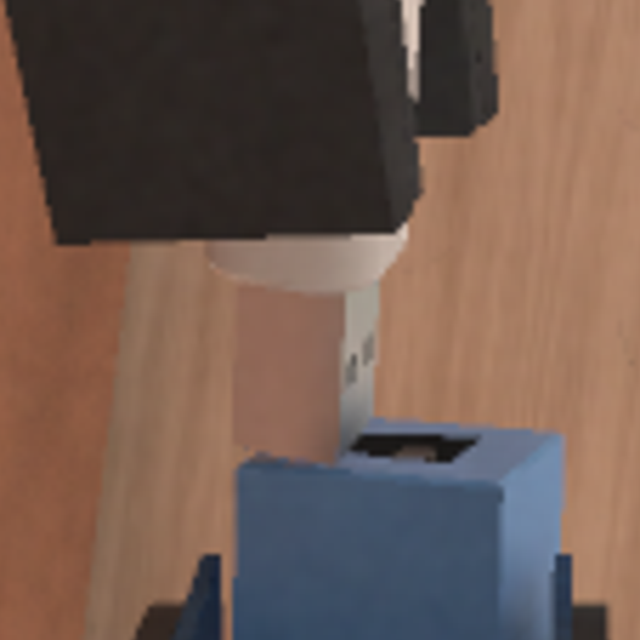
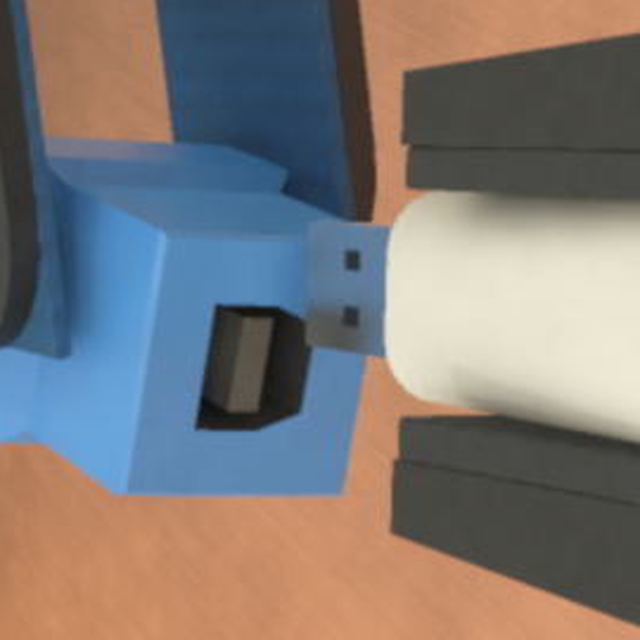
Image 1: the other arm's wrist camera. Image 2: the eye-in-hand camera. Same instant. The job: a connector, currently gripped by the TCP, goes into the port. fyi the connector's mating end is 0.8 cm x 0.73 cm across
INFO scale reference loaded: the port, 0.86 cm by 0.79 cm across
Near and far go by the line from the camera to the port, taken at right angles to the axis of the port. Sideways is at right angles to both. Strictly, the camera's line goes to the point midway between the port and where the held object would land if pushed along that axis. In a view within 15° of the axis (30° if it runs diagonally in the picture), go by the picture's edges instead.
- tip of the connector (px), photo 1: (299, 435)
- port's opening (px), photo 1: (407, 445)
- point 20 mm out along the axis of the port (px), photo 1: (416, 139)
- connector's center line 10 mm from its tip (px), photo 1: (306, 287)
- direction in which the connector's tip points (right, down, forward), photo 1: [-0.08, 0.94, 0.34]
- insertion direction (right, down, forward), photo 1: [-0.04, 0.99, 0.12]
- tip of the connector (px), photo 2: (355, 283)
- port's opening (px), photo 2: (257, 368)
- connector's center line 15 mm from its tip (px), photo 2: (491, 299)
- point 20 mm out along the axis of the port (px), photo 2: (447, 475)
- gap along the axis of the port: 1.4 mm
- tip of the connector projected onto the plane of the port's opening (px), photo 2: (343, 278)
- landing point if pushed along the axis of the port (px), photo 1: (299, 457)

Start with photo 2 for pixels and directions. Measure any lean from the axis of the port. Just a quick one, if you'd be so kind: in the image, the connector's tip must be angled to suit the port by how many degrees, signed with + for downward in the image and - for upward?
-9°

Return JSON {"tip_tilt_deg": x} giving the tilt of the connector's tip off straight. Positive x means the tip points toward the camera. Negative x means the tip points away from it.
{"tip_tilt_deg": -9}

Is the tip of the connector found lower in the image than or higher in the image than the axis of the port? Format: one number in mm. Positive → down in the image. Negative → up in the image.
-7.9

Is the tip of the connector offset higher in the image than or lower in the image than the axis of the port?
higher

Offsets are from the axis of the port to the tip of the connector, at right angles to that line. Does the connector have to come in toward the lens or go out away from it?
in

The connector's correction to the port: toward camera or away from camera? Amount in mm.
Toward camera, 2.7 mm.

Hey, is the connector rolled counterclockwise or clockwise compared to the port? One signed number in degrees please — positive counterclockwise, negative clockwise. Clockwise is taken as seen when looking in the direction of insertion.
2

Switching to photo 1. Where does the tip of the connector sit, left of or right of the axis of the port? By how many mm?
7.0 mm left

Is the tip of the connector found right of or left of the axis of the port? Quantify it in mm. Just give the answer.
7.0 mm left

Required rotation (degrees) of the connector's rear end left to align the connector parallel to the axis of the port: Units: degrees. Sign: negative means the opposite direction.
1
